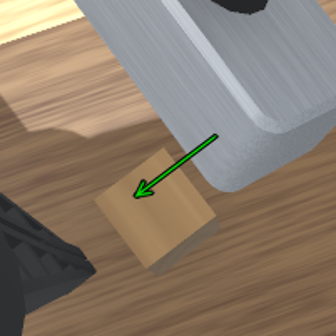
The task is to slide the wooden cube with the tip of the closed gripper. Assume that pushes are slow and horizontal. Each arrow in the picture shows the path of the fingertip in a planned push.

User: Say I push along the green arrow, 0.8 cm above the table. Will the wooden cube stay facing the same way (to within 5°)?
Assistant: No.
